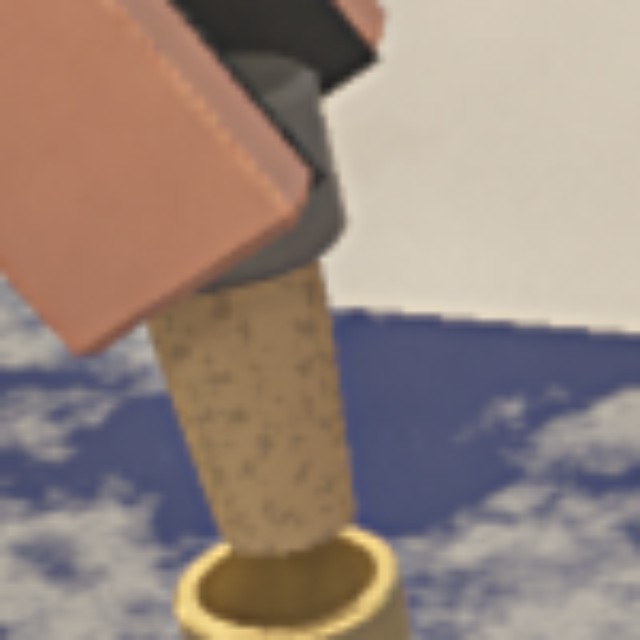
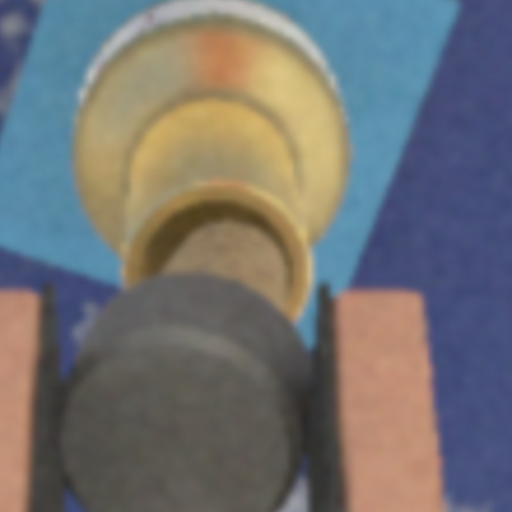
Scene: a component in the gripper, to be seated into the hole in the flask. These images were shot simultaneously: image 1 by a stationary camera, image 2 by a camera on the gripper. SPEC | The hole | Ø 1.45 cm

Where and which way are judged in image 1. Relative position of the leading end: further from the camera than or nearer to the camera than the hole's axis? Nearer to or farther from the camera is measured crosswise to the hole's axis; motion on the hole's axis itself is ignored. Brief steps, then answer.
Image 1: leading end at (290, 527), hole at (286, 579)
Image 2: leading end at (229, 275), hole at (216, 273)
Let g be the gap along the axis, d the offset away from image 1's camera, and s the offset to the right in image 1
s ≈ 1.1 mm
In image 1 it looks 3.9 mm out along the axis: 0.86 g + 0.5 d = 3.9
In image 2 it looks 1.2 mm across the axis (right is positive): -0.97 d - 0.26 s = 1.2
Solving: g = 5.4 mm, d = -1.5 mm
Answer: nearer

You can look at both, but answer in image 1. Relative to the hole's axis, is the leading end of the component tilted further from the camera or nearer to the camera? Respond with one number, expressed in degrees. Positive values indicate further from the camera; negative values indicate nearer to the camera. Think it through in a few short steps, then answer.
Leading end at (290, 527)
20 mm back along its center line: (231, 284)
If it were straight, that would be at (243, 298)
The difference has a component of 18.7 px further from the camera
At about 5.9 px/mm, that's 18.7 / 5.9 = 3.2 mm
Its tail end leans asin(3.2 / 20) = 9° that way, so its leading end points nearer to the camera
Answer: -9

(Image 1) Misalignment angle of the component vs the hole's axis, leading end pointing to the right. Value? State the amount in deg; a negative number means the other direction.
2
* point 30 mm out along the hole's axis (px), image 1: (216, 237)
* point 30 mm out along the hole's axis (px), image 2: (222, 384)
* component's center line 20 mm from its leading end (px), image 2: (200, 366)
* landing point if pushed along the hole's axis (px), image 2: (228, 258)
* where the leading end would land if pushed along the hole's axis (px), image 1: (302, 586)

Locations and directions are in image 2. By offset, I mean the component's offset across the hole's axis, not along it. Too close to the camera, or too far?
Too close.

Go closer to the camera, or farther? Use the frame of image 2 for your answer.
Farther.
